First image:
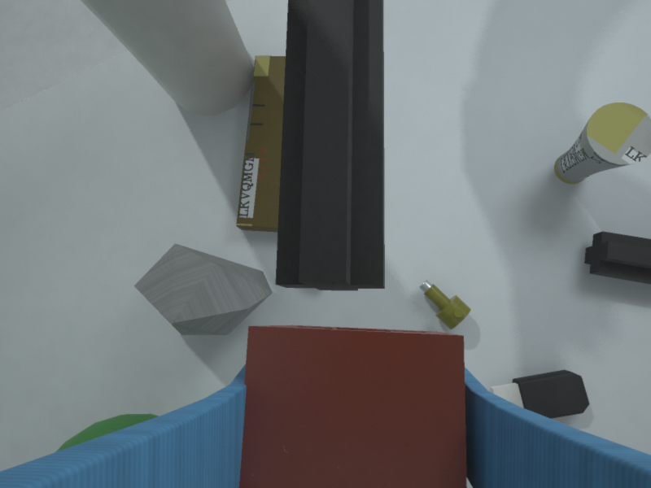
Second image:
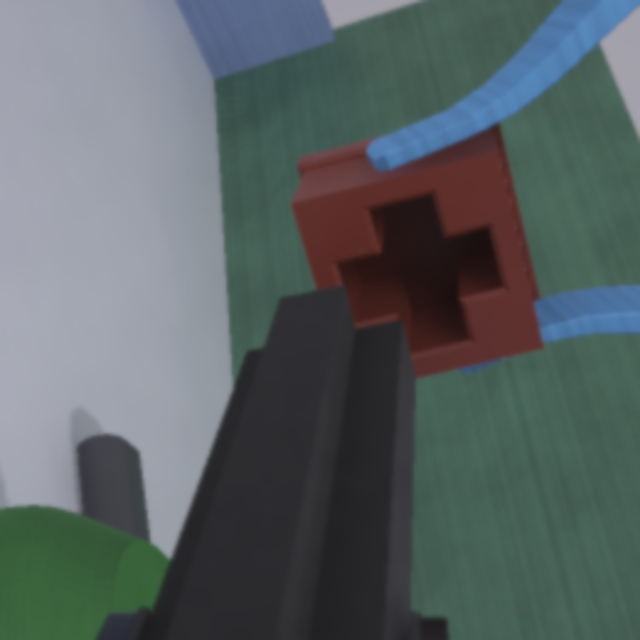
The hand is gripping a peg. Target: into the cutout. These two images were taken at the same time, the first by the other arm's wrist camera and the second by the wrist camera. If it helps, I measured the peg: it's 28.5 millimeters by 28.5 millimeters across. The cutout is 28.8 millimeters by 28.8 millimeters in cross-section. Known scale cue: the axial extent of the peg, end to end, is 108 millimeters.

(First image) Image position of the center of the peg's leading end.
[331, 286]
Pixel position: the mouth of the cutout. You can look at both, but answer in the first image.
[358, 329]
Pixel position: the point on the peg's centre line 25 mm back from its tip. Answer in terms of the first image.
[333, 199]
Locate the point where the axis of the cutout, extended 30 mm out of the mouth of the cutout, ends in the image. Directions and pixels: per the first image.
[362, 199]
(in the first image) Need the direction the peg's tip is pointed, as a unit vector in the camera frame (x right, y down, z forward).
[-0.02, 0.98, -0.19]
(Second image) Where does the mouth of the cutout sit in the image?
[420, 277]
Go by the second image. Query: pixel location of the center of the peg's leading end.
[331, 364]
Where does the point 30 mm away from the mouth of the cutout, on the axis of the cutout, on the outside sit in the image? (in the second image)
[417, 331]
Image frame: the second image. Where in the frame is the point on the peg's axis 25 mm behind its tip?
[321, 421]
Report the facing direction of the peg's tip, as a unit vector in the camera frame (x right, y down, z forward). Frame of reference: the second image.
[-0.01, -0.39, 0.92]
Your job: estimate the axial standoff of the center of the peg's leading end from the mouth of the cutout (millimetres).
10.8
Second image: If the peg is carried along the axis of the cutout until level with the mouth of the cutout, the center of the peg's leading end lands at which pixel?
[336, 344]
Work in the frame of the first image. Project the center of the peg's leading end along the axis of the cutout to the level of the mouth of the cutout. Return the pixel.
[330, 326]
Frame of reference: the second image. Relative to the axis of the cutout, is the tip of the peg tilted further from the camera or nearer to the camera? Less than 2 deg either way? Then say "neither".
neither
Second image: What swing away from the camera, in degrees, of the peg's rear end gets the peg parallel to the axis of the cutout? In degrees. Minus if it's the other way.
-1
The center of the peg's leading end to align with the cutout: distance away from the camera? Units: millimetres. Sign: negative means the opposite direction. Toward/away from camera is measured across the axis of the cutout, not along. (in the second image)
-15.3
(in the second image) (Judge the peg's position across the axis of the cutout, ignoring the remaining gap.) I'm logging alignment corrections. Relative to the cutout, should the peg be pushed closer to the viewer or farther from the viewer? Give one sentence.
It should be pushed closer to the viewer.
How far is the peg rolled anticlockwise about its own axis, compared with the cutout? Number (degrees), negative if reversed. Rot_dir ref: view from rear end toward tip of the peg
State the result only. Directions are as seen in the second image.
-2
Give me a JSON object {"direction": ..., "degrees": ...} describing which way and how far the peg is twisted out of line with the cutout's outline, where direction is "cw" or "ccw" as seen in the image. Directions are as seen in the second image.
{"direction": "cw", "degrees": 2}
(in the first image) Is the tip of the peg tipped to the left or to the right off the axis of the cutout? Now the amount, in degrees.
1 deg right
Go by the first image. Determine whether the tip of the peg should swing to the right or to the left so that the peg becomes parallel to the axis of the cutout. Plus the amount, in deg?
1 deg left
